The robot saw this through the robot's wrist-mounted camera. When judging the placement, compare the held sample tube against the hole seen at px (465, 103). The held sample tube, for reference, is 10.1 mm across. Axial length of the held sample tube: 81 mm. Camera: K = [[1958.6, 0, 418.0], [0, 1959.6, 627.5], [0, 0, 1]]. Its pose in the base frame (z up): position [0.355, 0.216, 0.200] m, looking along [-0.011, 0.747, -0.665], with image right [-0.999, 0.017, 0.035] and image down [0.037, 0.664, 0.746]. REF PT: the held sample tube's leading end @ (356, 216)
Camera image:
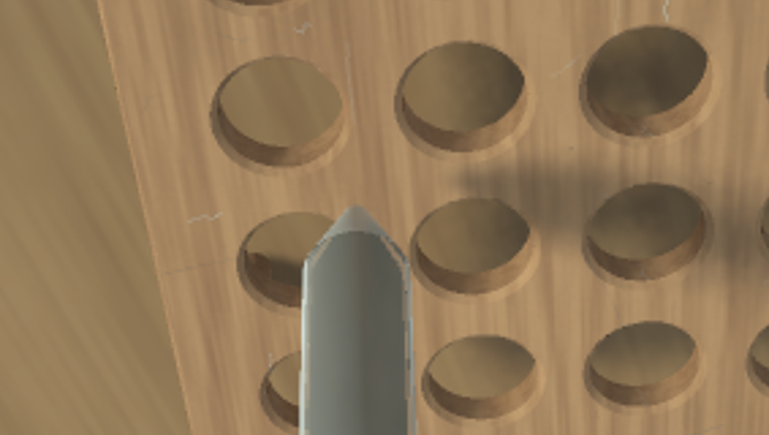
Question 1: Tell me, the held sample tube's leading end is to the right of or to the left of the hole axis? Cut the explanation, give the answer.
left
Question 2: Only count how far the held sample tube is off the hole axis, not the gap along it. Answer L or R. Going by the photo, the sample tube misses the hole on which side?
L
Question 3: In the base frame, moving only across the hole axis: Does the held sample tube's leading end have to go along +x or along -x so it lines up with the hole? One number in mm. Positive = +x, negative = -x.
-11.0
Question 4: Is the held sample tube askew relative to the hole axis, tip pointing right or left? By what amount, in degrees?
0°
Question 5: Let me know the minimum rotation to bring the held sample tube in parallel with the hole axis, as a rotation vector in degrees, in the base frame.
[0, 0, 0]
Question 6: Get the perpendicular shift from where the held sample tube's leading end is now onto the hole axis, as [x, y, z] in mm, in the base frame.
[-11.0, -5.8, 0.0]
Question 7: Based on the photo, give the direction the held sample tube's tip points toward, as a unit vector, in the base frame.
[-0.01, 0.00, -1.00]
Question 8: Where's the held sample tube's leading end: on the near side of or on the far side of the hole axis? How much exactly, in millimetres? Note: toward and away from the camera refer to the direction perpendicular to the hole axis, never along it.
5.5 mm to the far side
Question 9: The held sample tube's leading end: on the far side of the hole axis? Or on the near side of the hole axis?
far side
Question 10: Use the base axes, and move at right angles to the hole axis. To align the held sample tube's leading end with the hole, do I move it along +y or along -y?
-y
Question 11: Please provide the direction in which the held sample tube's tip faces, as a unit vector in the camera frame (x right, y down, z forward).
[-0.03, -0.75, 0.66]
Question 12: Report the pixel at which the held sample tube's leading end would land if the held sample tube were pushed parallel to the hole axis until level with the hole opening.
(354, 157)
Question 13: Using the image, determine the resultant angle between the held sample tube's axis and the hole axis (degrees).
0
